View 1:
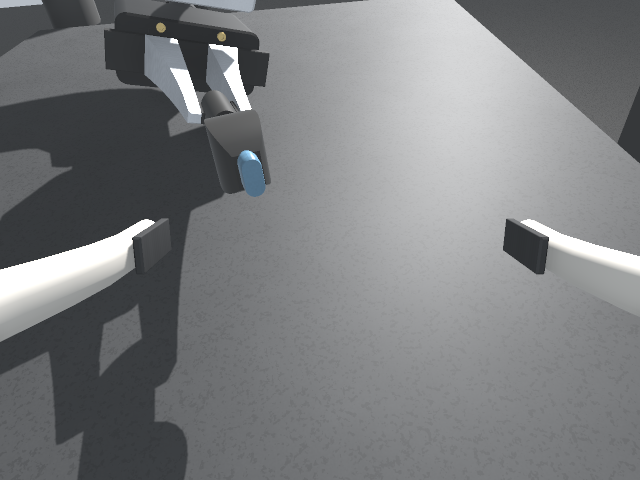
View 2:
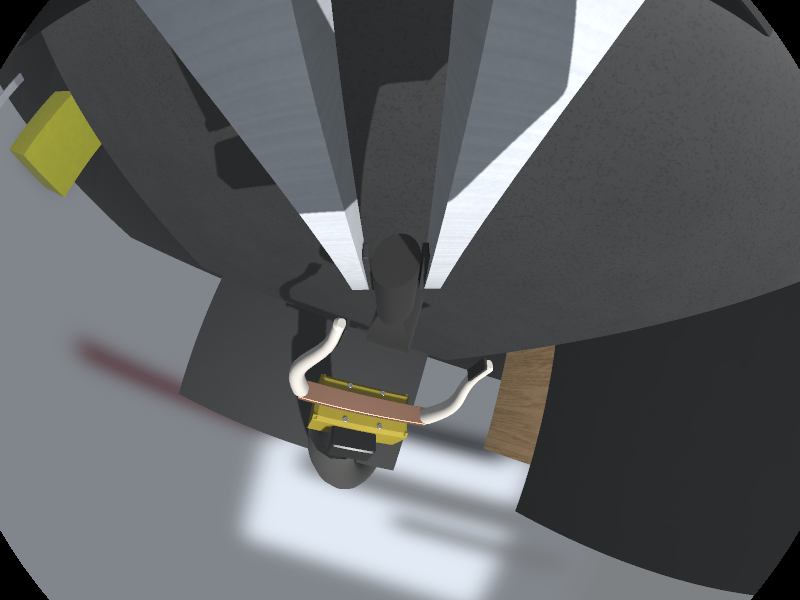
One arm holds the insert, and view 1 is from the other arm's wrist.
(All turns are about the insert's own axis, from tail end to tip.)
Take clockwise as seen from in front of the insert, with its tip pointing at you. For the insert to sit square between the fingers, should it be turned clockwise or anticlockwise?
clockwise
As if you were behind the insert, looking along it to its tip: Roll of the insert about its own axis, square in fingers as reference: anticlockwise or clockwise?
clockwise
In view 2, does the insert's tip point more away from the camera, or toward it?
away
